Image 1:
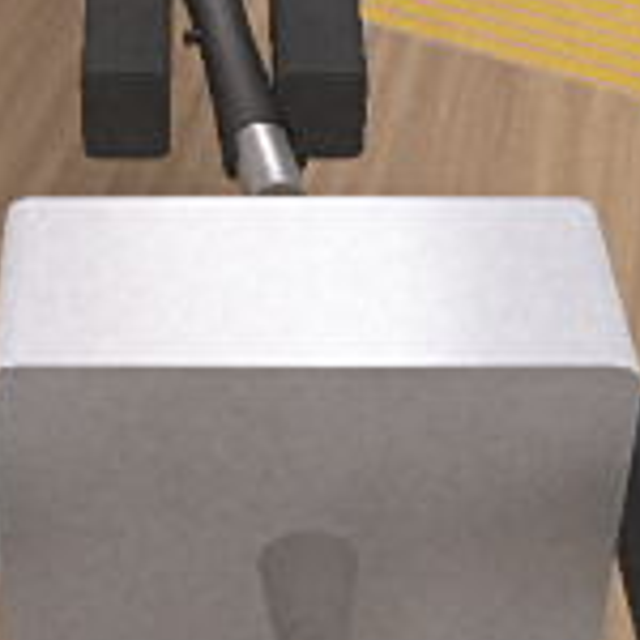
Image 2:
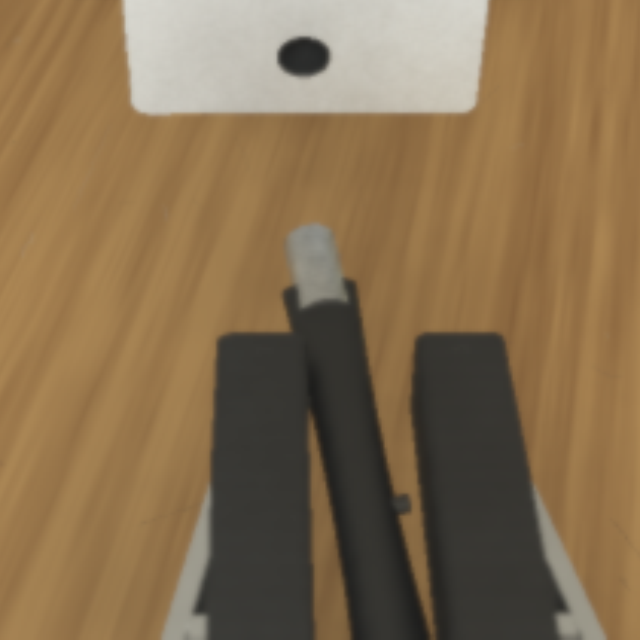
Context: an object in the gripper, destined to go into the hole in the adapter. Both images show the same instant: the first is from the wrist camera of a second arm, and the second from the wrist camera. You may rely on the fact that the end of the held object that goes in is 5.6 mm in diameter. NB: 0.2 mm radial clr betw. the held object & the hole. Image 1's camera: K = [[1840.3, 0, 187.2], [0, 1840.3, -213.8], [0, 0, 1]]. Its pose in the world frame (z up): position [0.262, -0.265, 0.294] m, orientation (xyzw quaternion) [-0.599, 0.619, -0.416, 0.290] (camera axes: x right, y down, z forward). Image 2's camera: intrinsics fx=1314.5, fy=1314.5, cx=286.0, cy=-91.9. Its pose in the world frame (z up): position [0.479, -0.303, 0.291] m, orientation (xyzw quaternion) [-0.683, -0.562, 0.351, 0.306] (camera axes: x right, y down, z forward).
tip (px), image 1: [278, 207]
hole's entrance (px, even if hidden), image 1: [295, 387]
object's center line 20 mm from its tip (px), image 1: [239, 84]
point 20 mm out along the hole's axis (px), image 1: [283, 208]
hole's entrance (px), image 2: [303, 57]
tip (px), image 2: [309, 240]
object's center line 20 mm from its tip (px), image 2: [344, 413]
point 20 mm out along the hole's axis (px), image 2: [307, 181]
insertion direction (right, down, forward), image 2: [-0.01, -0.57, 0.82]
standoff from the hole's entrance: 25 mm
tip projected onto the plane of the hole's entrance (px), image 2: [304, 82]
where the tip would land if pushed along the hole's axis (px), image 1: [292, 424]
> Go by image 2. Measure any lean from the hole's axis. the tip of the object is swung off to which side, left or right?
left
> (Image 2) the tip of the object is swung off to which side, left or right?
left
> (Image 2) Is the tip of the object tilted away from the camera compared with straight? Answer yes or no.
no
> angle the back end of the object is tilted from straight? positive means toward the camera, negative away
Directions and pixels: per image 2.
-5°
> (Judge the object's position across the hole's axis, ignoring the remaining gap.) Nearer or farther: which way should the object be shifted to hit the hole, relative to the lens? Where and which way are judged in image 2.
Nearer
